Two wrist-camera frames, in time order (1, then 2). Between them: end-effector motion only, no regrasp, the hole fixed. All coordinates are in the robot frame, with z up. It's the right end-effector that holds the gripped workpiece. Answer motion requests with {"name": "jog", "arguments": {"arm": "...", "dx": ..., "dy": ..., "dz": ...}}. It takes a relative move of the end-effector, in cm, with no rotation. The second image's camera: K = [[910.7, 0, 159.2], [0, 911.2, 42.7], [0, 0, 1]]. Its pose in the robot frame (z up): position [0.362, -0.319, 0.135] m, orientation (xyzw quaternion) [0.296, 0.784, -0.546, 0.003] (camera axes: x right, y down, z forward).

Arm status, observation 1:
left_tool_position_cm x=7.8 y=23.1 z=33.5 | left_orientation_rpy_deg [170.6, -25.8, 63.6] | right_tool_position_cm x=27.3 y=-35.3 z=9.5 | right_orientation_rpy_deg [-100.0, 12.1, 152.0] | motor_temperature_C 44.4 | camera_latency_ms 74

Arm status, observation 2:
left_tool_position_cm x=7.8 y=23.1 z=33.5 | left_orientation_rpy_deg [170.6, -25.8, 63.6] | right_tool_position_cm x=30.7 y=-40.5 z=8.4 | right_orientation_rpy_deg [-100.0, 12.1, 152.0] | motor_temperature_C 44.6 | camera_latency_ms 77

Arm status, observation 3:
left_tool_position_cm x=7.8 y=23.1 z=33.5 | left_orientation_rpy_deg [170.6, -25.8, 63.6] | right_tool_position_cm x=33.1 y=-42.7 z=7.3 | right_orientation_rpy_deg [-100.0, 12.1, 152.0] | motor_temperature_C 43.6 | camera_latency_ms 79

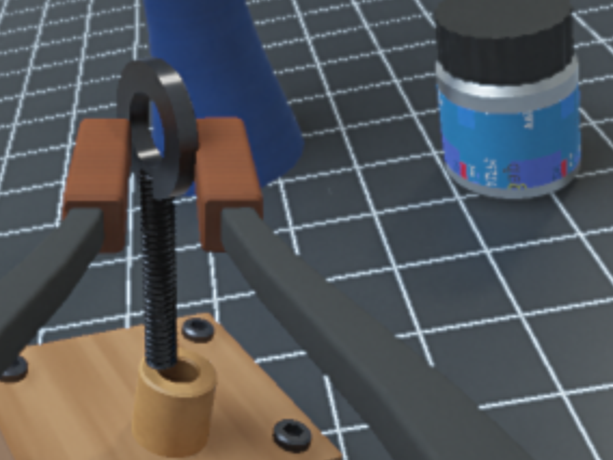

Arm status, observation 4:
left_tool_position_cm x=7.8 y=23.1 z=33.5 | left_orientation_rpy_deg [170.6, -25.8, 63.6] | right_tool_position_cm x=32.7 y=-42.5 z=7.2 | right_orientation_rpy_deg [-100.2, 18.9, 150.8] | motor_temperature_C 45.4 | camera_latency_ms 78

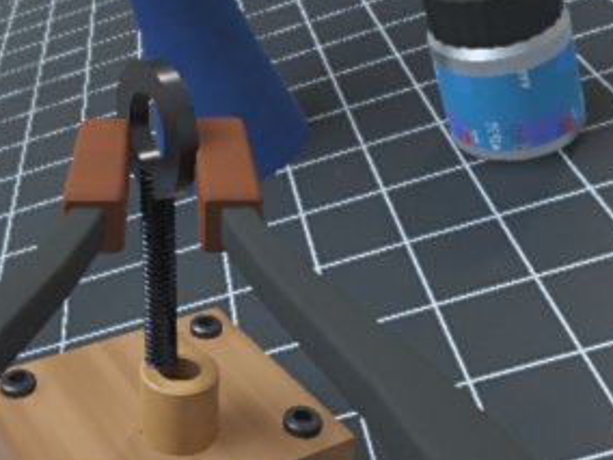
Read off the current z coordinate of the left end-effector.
33.5 cm
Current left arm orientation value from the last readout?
[170.6, -25.8, 63.6]
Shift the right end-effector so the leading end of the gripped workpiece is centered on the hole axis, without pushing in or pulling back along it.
{"name": "jog", "arguments": {"arm": "right", "dx": -0.2, "dy": 0.1, "dz": -0.1}}
